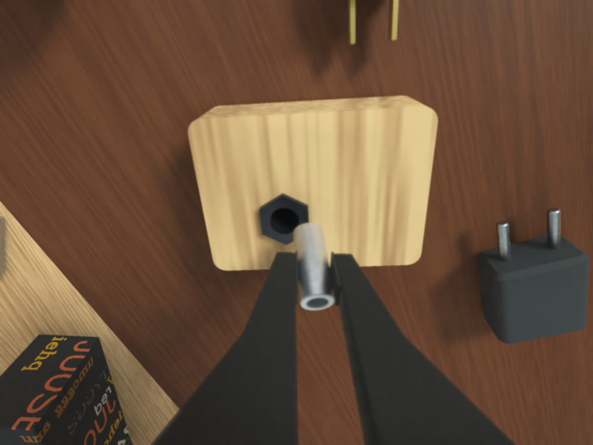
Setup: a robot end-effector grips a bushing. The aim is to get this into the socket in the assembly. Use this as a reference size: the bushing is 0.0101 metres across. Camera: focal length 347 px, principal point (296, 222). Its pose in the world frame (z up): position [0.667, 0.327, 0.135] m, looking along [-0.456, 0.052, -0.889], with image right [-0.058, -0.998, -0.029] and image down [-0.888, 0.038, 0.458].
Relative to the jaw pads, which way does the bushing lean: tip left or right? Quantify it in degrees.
Left, 5°

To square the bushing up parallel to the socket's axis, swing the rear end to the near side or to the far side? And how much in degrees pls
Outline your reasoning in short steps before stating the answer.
If it were straight, the bushing would be seen about 29° from end-on
It's seen about 53° from end-on
Its rear end leans 53 - 29 = 24° to the far side, so its tip points to the near side
Answer: Near side, 24°

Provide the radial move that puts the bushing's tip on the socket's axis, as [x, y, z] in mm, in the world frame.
[0.8, 8.3, 0.0]

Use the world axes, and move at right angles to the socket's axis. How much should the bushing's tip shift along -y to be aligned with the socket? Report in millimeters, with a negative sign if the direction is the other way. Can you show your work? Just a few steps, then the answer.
Move right ≈ -8.3 mm, along [-0.11, -0.99, 0.00]
Move to the far side ≈ 0.1 mm, along [-0.99, 0.11, 0.00]
y: -8.3 × -0.99 + 0.1 × 0.11 = 8.2 mm
Answer: -8.2

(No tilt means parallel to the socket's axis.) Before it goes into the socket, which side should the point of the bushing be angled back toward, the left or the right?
It should be angled back toward the right.

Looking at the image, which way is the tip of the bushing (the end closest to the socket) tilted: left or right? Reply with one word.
left

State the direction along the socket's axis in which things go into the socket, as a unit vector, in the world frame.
[0.00, 0.00, -1.00]
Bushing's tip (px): (308, 232)
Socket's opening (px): (284, 221)
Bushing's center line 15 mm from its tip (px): (313, 271)
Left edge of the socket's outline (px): (269, 220)
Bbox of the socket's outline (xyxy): [269, 207, 299, 234]
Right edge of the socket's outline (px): (299, 222)
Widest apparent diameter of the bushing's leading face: 30 px
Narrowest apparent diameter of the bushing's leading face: 18 px
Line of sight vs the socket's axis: 27°
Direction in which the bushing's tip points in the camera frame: [-0.08, -0.77, 0.63]
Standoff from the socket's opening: 7.3 mm
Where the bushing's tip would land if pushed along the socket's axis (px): (308, 222)
